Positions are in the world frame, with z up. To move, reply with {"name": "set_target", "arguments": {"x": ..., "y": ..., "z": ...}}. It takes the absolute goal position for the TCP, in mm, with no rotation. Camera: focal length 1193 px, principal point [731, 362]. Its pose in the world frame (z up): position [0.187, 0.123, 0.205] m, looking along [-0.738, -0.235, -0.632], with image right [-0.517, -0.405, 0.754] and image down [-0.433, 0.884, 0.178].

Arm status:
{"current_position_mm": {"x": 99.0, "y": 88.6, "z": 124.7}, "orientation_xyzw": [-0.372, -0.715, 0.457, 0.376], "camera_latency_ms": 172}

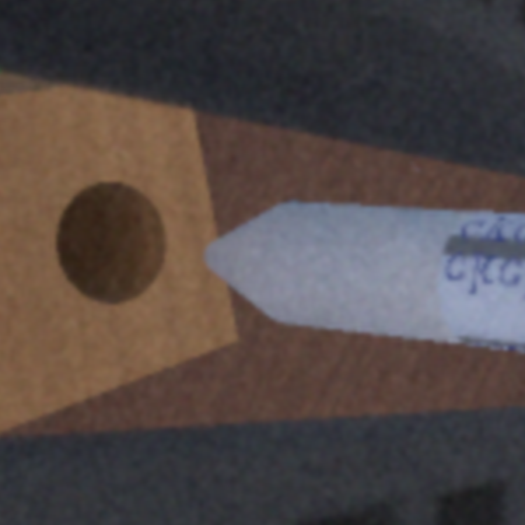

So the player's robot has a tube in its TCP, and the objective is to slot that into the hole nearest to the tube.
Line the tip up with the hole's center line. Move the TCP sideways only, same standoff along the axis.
{"name": "set_target", "arguments": {"x": 99.4, "y": 88.1, "z": 124.7}}
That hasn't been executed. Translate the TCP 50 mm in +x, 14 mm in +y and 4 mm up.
{"name": "set_target", "arguments": {"x": 149.0, "y": 102.6, "z": 128.7}}
